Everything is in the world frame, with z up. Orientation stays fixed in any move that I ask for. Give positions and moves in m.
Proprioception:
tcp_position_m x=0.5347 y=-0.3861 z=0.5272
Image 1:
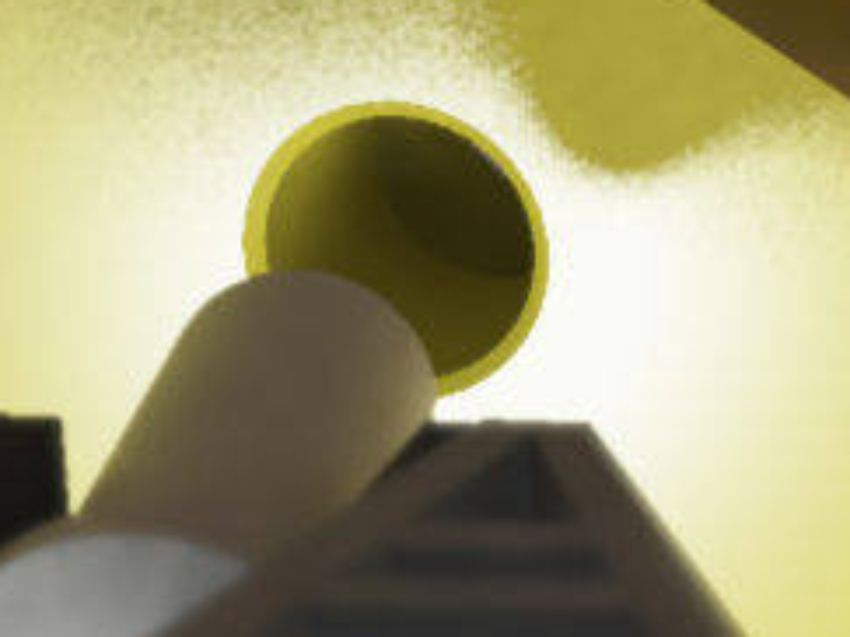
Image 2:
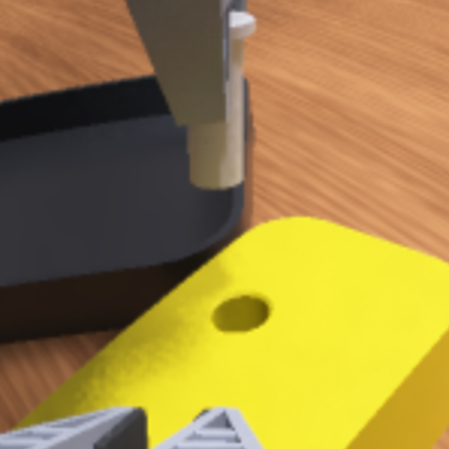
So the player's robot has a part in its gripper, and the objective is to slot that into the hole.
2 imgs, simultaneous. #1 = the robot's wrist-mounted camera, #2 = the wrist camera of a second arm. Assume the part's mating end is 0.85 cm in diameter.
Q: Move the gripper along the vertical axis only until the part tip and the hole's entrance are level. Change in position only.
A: x=0.0000 y=0.0000 z=-0.0254
